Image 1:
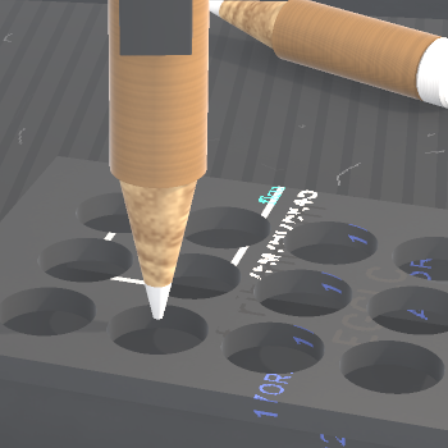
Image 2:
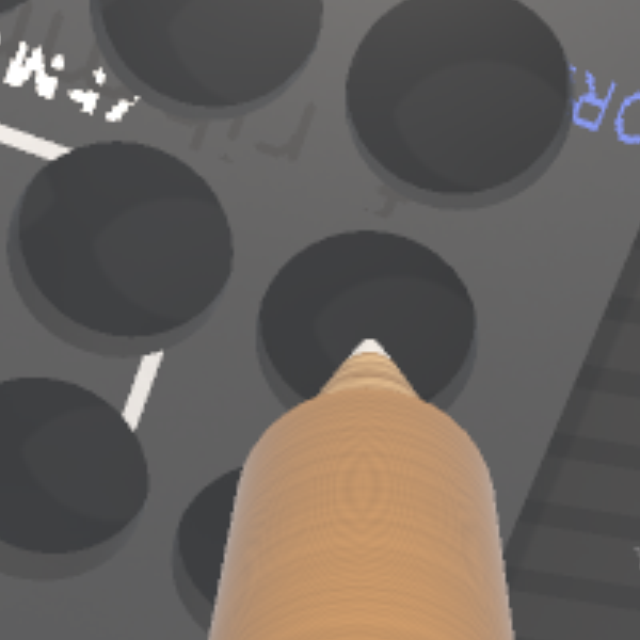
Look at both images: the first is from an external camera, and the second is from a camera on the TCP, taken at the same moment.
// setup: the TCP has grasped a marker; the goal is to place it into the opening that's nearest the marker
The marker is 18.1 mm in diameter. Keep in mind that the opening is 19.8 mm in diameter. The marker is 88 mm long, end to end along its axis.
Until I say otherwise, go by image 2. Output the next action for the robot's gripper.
It's lined up and straight, so guide it straight in.
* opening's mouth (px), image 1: (157, 329)
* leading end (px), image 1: (157, 316)
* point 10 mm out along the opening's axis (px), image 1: (157, 283)
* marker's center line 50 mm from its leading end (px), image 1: (158, 76)
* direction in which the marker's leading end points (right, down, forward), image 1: [0.01, 0.87, 0.49]
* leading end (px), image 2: (369, 348)
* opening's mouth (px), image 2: (367, 337)
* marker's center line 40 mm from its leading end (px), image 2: (364, 564)
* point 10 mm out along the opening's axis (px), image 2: (365, 379)
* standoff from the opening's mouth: 2.8 mm
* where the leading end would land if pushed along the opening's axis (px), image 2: (370, 337)
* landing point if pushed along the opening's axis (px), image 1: (157, 329)
